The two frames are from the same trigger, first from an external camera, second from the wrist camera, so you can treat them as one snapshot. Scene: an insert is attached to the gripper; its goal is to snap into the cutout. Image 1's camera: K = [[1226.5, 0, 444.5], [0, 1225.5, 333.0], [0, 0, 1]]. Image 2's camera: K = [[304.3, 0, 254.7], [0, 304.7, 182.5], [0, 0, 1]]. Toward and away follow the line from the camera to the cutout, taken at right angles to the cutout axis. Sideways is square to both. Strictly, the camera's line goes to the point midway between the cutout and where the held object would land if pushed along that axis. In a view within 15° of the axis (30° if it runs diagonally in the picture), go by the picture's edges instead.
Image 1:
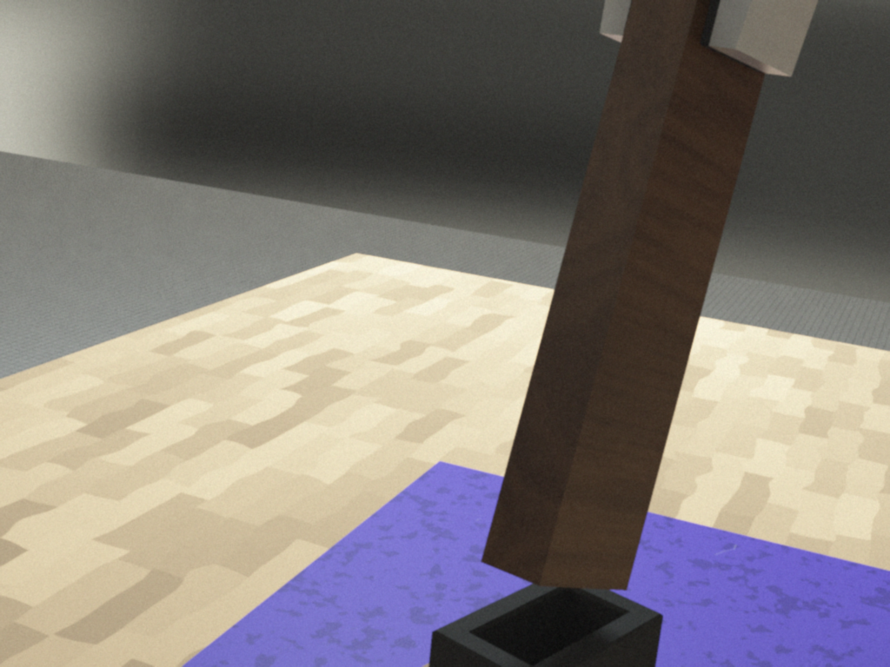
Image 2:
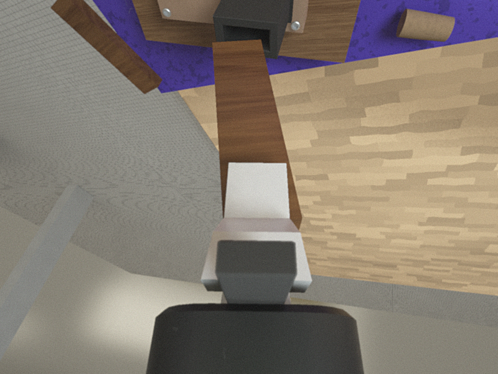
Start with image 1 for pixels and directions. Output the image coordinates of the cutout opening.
x=551, y=621
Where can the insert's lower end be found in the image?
x=555, y=576
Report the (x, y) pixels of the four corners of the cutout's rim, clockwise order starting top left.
x=473, y=632, x=568, y=585, x=624, y=611, x=531, y=663
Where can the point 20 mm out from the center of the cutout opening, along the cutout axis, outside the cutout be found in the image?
x=564, y=517
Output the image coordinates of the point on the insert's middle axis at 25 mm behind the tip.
x=593, y=435
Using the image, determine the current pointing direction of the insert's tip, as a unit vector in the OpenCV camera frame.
[-0.26, 0.96, -0.02]
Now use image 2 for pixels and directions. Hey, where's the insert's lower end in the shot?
x=237, y=51
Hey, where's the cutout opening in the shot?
x=245, y=38
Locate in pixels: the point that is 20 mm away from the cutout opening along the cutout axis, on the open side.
x=237, y=60
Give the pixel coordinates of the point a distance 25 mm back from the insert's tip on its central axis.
x=241, y=78
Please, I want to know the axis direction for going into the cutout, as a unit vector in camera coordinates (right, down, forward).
[0.22, -0.83, 0.51]
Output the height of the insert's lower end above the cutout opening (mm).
10
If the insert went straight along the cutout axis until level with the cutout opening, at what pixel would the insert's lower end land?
x=241, y=40
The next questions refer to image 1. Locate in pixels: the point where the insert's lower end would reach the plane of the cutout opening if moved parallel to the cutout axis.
x=549, y=630
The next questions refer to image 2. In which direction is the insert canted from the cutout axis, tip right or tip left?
Left
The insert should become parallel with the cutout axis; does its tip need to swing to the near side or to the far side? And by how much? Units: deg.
11° to the near side
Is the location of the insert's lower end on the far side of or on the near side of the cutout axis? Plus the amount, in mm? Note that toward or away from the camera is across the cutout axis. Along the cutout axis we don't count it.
3 mm to the far side
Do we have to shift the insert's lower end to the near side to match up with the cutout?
Yes
